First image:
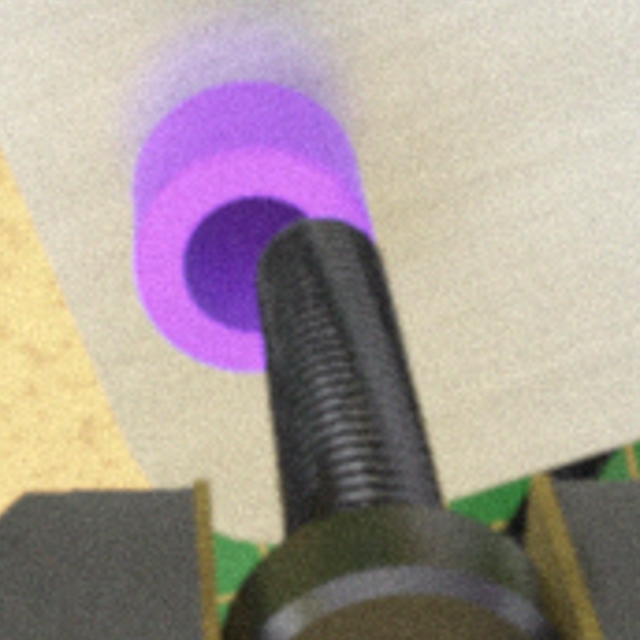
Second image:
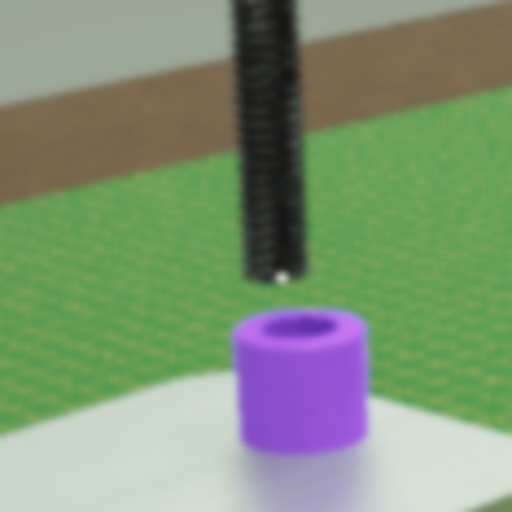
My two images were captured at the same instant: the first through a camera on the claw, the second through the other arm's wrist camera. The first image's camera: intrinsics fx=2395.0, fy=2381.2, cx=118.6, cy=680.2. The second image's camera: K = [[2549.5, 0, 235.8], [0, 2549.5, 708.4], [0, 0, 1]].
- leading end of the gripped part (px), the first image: [319, 275]
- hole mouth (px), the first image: [255, 265]
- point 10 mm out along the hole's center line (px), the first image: [263, 330]
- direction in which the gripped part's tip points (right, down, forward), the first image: [0.00, -0.52, 0.85]
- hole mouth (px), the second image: [299, 327]
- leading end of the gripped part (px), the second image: [275, 274]
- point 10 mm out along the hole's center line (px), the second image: [294, 241]
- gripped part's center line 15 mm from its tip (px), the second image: [270, 141]
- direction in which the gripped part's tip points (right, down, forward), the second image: [0.05, 0.90, 0.43]
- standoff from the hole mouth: 7.3 mm
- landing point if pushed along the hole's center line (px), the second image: [279, 337]
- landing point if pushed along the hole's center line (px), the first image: [311, 229]
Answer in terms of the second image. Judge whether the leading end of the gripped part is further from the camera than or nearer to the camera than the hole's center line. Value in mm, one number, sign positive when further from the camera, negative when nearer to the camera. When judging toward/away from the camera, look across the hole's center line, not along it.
-3.4
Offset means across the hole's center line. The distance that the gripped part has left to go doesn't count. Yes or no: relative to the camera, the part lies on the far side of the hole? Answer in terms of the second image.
No
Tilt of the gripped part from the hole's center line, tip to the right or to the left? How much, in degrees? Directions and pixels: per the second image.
left, 1°
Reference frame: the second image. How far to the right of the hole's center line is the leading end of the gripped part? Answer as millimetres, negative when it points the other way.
-2.3
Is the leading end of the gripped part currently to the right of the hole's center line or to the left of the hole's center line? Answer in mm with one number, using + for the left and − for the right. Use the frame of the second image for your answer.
+2.3
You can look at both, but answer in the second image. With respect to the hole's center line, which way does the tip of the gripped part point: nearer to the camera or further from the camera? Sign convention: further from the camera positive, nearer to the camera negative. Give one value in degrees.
+1
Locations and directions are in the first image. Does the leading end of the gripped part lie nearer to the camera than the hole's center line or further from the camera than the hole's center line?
nearer
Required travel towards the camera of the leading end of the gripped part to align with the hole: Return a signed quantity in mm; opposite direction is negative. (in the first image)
-1.7
